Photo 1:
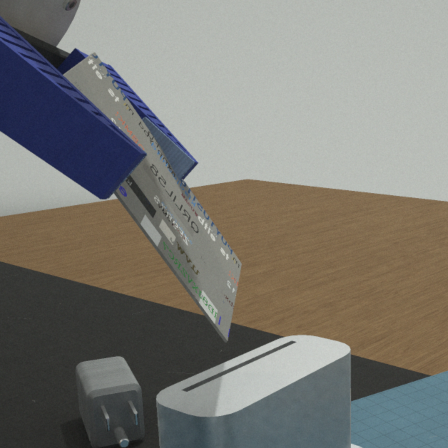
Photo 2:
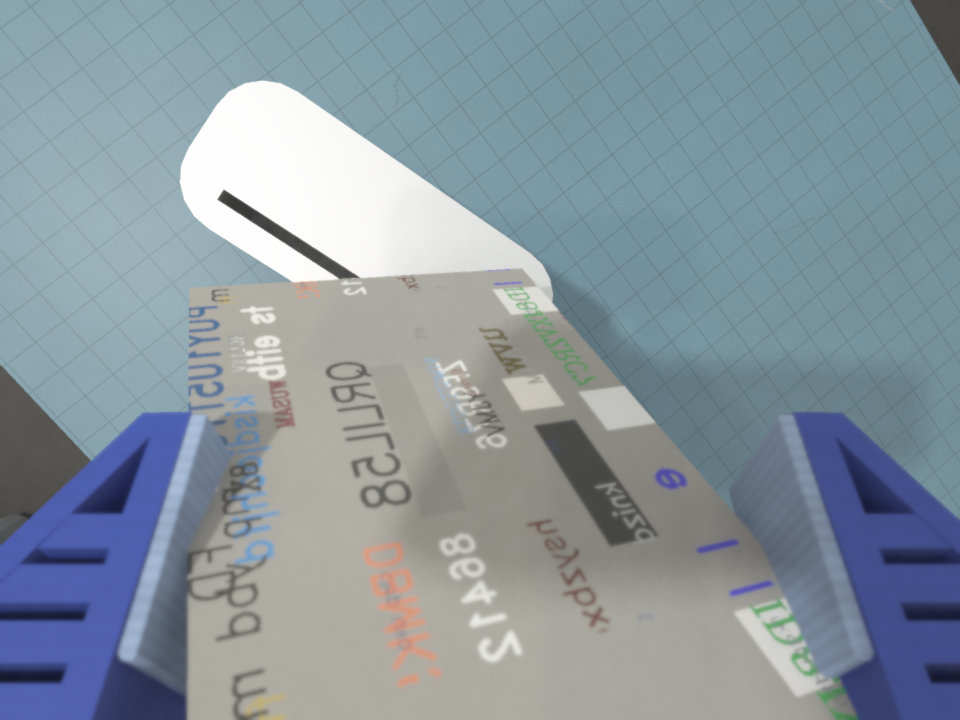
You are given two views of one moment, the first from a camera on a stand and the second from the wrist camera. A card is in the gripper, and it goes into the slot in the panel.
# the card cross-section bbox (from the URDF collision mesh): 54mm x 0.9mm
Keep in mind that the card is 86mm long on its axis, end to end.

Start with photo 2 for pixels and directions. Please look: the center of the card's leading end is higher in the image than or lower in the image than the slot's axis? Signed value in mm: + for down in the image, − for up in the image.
+1.3
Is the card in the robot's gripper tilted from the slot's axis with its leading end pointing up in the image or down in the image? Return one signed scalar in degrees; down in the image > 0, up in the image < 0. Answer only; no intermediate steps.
-28
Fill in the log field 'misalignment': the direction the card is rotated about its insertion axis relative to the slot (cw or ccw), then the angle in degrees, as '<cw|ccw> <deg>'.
ccw 34
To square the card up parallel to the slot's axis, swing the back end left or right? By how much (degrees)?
12 deg left
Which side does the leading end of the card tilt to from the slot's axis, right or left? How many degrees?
12 deg left
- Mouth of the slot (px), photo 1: (243, 364)
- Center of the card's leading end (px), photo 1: (234, 299)
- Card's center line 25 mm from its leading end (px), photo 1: (191, 239)
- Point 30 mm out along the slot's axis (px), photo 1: (240, 280)
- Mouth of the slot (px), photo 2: (345, 275)
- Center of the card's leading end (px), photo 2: (369, 279)
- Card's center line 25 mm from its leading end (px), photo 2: (407, 363)
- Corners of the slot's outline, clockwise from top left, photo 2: (223, 188), (466, 346), (459, 356), (216, 199)
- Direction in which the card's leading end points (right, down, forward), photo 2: [-0.33, -0.55, 0.77]
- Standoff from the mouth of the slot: 24.6 mm
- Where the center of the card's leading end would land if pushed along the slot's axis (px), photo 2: (370, 282)
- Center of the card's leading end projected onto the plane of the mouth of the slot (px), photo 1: (237, 369)
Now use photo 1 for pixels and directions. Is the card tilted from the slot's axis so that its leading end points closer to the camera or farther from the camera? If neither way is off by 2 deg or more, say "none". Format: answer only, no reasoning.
Farther
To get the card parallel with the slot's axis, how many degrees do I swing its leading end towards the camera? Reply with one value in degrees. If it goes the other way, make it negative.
+8
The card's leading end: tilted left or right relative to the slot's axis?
Right
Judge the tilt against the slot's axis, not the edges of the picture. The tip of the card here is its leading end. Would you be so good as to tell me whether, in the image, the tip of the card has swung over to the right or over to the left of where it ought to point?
It has swung 30° over to the right.
